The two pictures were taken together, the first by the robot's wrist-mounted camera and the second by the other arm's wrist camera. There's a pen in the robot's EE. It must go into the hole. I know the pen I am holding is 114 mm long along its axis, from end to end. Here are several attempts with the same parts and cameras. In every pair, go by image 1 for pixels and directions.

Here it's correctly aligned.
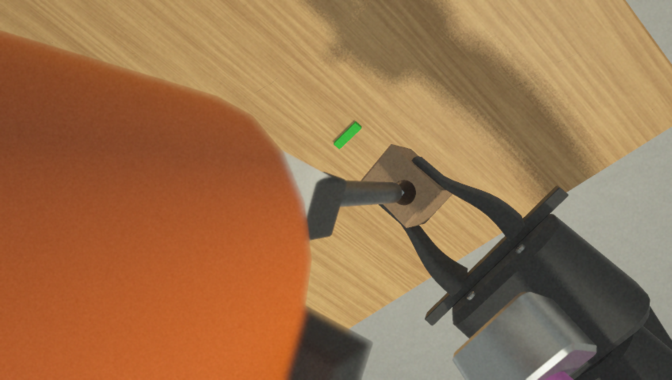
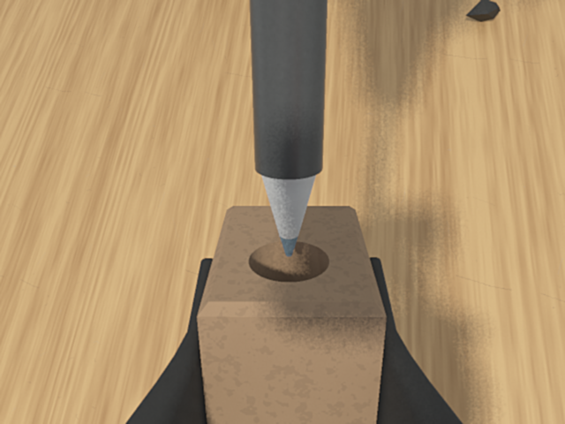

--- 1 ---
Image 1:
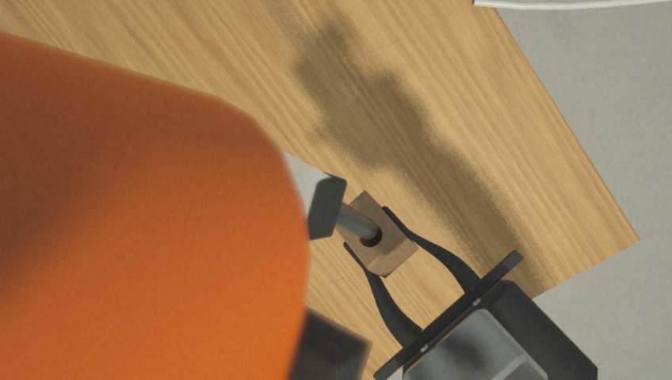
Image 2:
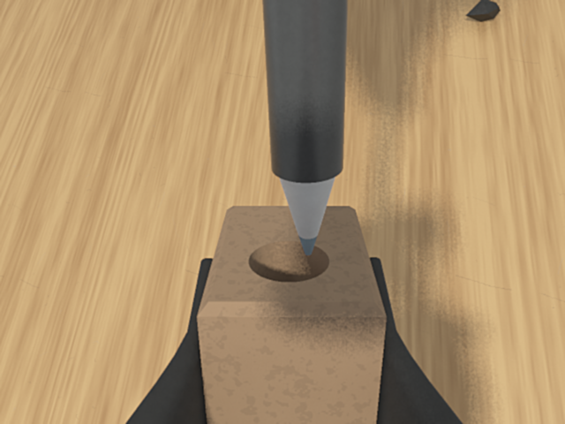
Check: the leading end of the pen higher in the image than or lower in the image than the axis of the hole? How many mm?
0 mm

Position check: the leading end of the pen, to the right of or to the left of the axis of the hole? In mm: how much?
right, 4 mm
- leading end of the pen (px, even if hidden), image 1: (375, 233)
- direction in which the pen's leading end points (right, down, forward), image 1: [0.33, 0.22, 0.92]

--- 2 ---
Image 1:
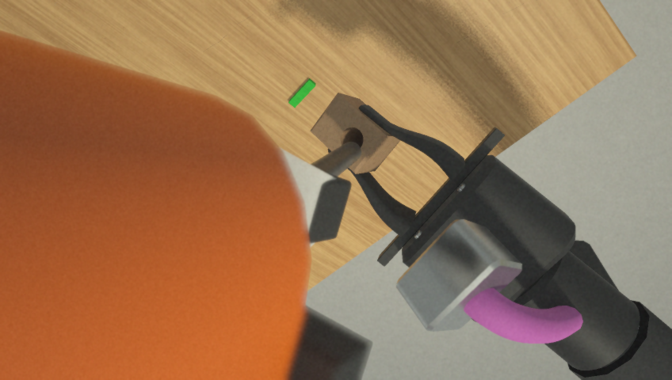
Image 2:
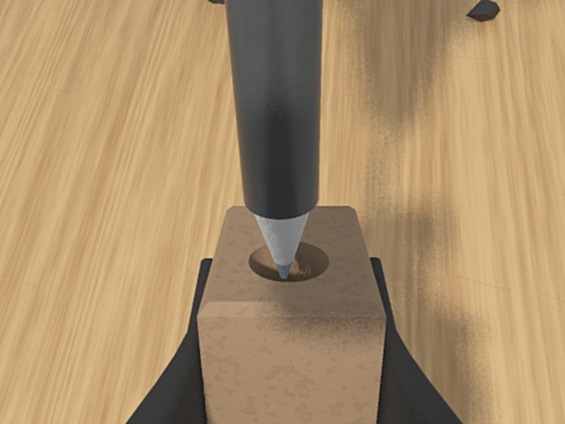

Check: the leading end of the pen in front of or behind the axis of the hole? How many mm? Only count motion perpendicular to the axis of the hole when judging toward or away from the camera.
in front, 4 mm

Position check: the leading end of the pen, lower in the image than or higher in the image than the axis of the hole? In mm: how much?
lower, 4 mm
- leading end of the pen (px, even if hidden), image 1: (357, 147)
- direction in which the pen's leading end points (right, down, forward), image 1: [0.25, -0.25, 0.93]

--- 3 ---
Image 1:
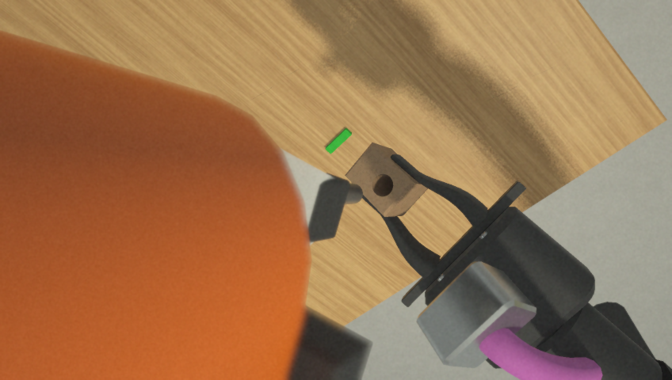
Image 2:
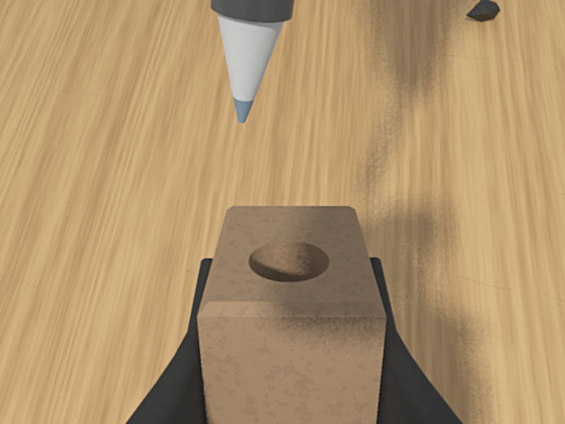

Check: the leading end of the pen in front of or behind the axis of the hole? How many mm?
behind, 3 mm

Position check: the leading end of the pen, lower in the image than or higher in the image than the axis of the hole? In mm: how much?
lower, 6 mm
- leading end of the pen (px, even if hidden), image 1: (359, 193)
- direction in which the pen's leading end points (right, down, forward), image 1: [0.26, 0.01, 0.97]

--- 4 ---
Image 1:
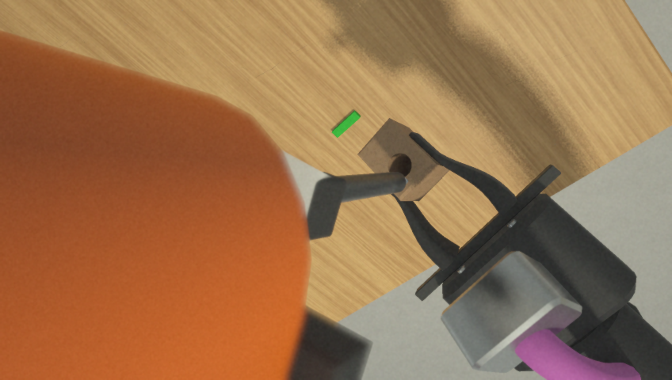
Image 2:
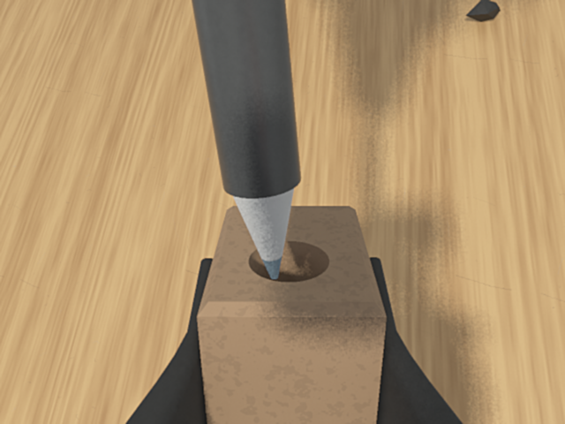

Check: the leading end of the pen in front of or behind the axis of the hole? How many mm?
in front, 7 mm

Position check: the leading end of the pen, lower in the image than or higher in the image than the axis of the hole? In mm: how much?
lower, 7 mm
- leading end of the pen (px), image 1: (407, 180)
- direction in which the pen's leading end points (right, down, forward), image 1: [0.50, -0.07, 0.87]

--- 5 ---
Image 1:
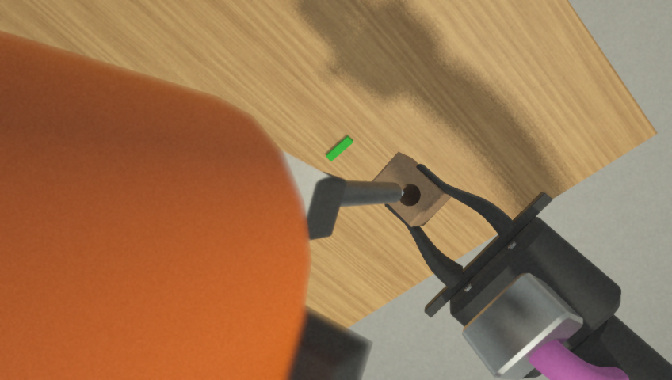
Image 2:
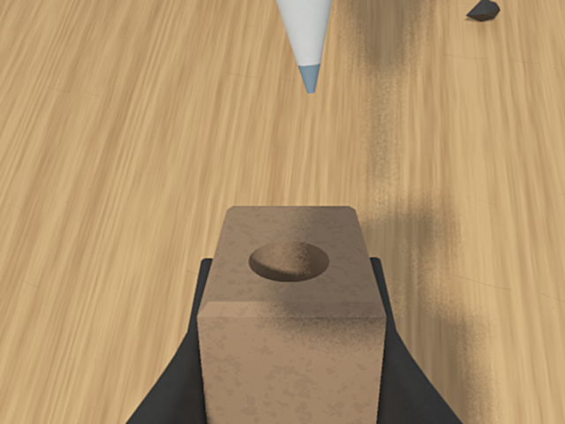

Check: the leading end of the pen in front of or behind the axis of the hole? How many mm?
in front, 4 mm

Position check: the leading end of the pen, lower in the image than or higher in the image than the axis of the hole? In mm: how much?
higher, 1 mm
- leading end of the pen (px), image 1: (403, 192)
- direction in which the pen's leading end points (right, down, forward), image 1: [0.48, 0.00, 0.88]
